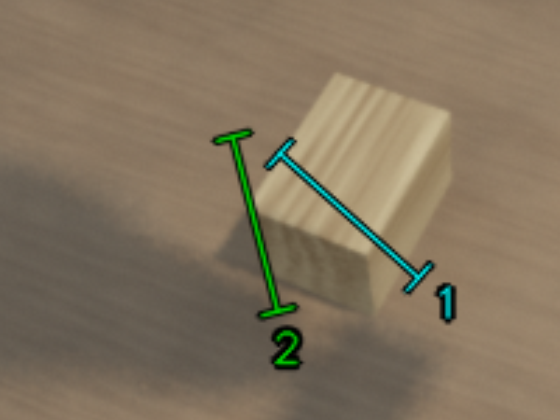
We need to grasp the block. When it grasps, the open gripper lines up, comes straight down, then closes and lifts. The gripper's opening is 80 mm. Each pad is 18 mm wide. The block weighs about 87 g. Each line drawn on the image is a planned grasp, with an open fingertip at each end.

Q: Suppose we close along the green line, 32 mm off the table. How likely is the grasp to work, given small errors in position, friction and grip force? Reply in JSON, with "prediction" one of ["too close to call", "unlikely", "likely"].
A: {"prediction": "unlikely"}
